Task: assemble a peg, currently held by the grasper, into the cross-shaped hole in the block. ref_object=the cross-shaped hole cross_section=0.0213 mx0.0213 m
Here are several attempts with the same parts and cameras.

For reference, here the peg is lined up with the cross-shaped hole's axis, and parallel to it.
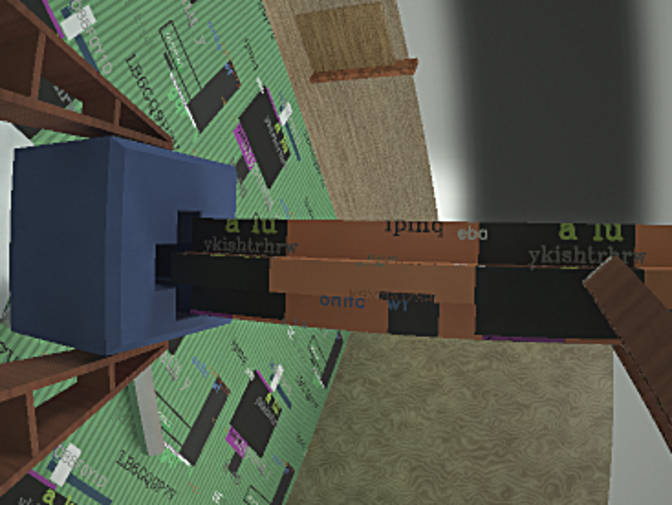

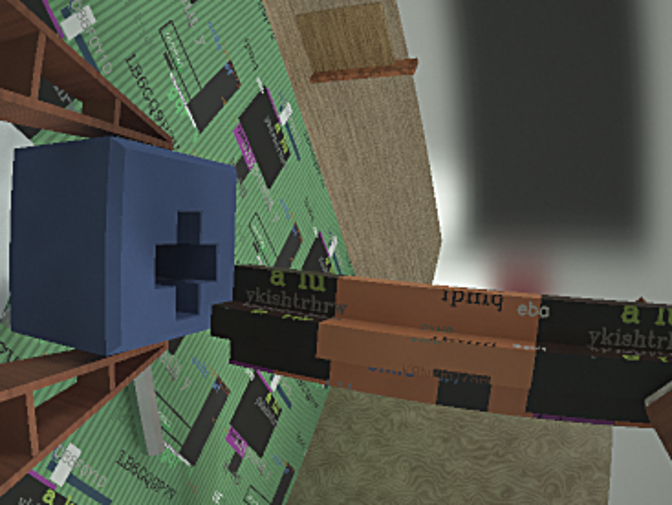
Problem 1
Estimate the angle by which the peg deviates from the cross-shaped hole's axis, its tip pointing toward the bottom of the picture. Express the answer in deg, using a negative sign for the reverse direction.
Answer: -3
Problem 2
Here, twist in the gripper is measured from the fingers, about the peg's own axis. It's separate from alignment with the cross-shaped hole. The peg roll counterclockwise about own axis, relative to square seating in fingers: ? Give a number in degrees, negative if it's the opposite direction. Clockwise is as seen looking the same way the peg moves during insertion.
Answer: -21
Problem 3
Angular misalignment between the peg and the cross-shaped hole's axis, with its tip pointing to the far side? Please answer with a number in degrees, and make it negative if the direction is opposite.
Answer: 2
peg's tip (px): (239, 313)
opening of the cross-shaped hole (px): (189, 264)
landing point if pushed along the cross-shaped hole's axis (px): (186, 307)
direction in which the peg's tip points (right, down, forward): [-0.90, -0.06, 0.43]

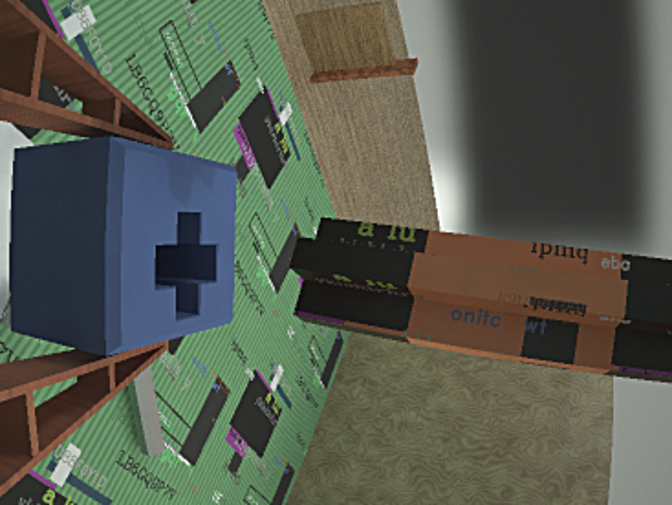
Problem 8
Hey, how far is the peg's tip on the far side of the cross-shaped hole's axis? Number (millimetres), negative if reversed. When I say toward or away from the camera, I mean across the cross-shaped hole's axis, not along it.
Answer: 2.3
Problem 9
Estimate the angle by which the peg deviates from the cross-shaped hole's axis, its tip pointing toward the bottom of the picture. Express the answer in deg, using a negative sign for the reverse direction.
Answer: -6
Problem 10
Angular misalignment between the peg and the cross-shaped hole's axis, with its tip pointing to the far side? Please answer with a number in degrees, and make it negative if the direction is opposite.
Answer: 3
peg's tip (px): (312, 269)
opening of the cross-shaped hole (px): (189, 264)
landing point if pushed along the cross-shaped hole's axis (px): (195, 262)
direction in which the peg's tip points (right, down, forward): [-0.89, -0.11, 0.44]
